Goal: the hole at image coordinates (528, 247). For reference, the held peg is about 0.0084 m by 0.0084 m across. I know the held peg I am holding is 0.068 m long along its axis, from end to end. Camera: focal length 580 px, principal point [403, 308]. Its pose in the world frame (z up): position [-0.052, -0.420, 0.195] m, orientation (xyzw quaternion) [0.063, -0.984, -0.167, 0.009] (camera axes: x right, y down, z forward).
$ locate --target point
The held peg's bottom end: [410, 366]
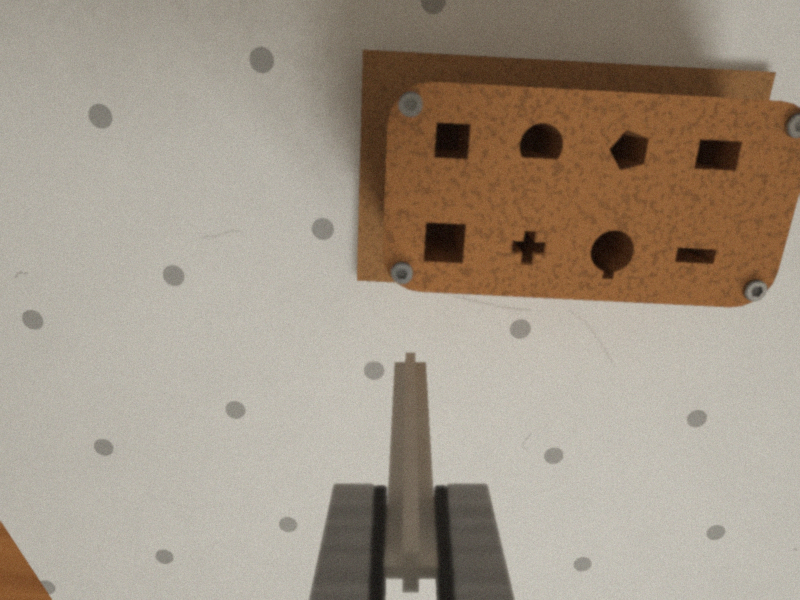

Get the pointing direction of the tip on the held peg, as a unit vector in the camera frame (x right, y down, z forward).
[0.01, -0.38, 0.92]
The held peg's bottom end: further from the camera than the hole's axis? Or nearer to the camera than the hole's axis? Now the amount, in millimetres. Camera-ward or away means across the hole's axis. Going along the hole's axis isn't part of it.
Further, 18.0 mm
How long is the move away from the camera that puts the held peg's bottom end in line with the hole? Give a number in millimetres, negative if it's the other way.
-18.0
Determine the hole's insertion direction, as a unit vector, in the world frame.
[0.00, 0.00, -1.00]
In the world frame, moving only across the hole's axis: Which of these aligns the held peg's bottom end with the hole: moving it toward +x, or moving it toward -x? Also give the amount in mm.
-x, 27.6 mm
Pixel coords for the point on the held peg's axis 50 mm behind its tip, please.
[410, 493]
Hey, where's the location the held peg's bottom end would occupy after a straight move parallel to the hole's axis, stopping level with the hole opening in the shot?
[409, 349]
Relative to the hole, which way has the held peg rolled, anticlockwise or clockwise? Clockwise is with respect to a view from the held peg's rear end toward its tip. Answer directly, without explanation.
Anticlockwise
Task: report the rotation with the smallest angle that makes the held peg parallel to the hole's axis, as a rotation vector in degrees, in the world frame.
[3, 0, 0]
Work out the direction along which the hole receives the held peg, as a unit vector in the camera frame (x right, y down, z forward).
[0.00, -0.33, 0.94]
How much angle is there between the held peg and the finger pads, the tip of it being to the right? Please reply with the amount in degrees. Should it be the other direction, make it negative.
+1
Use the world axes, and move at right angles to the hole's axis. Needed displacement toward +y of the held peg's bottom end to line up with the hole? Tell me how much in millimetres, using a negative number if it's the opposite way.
-33.4
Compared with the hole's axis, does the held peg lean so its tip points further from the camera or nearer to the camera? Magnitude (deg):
Nearer, 3°
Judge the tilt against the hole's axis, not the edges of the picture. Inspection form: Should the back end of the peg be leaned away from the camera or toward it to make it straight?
The back end should be leaned 3° toward the camera.
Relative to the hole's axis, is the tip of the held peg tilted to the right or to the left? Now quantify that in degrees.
Right, 1°
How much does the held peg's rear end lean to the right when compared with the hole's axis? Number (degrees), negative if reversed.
-1
